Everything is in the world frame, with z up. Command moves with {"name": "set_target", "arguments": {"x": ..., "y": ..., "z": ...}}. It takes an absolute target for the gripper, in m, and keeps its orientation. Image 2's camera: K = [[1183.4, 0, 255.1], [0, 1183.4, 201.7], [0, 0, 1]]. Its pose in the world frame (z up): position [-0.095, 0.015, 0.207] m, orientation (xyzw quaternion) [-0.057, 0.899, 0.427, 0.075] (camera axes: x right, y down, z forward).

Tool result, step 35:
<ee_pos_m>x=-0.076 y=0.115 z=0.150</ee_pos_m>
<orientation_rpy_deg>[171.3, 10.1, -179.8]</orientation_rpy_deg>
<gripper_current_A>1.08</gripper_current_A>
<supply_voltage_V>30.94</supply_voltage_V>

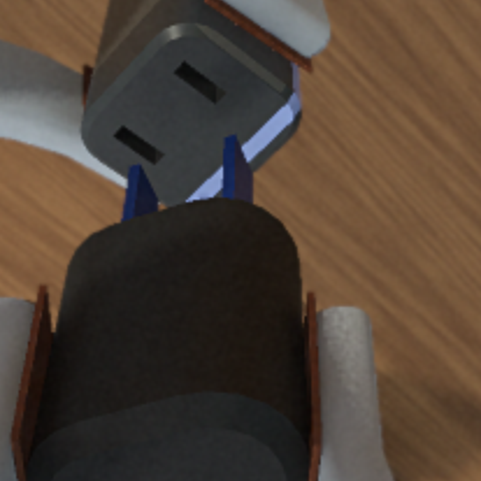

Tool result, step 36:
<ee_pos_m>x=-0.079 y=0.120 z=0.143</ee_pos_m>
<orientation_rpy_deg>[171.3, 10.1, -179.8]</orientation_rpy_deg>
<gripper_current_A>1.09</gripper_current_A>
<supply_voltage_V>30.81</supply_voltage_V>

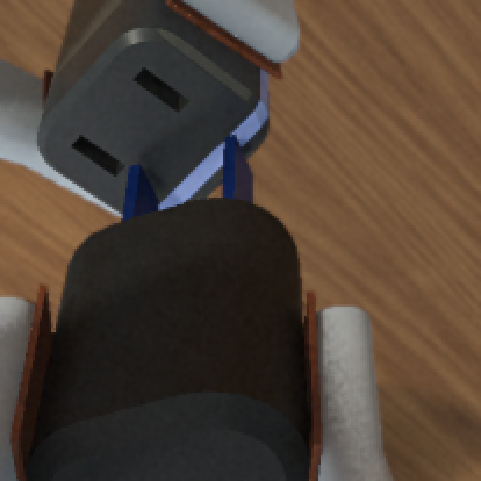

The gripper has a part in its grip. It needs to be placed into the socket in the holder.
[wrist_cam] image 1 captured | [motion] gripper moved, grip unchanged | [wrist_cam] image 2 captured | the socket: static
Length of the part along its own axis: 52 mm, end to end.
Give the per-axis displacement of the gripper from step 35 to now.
x=-0.003 y=0.005 z=-0.007

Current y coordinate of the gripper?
0.120 m

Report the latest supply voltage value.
30.81 V
